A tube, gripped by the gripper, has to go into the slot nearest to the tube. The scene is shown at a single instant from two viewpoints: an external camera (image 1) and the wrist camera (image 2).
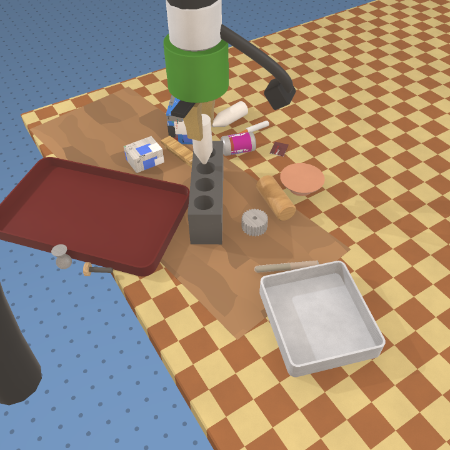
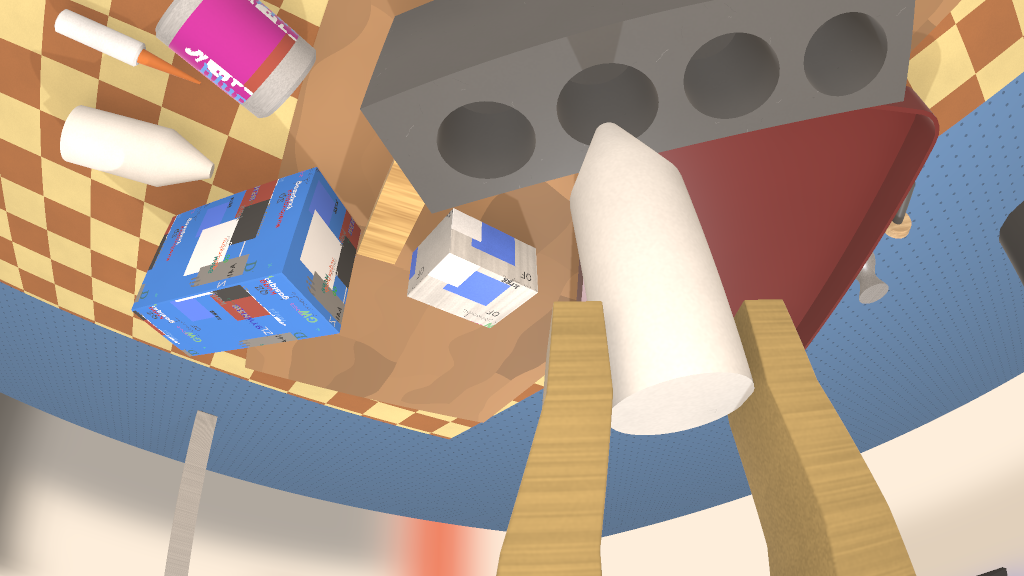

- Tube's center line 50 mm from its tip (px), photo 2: (653, 289)
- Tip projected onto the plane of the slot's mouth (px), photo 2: (603, 114)
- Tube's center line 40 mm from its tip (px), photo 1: (202, 141)
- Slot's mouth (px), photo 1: (205, 167)
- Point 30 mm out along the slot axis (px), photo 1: (205, 151)
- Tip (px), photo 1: (204, 162)
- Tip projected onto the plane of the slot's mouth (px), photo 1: (204, 167)
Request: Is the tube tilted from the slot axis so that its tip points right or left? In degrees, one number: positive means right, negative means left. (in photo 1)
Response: 2
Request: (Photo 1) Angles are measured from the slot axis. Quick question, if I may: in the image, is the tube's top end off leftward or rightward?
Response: It is off 2° leftward.
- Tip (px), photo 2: (607, 132)
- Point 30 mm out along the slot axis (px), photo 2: (626, 181)
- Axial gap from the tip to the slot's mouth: 8 mm
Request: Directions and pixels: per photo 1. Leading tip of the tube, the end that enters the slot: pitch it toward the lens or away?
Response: Toward the lens
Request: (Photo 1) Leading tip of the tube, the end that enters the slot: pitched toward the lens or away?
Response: Away
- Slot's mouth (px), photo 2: (608, 107)
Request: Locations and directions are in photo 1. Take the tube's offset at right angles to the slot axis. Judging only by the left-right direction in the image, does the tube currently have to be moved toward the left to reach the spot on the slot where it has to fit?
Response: No
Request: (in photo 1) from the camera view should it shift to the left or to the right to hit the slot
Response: to the right
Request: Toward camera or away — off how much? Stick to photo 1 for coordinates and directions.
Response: 2 mm away from the camera.
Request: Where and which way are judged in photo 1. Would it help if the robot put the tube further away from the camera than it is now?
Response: No
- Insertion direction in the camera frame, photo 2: [-0.01, -0.80, 0.59]
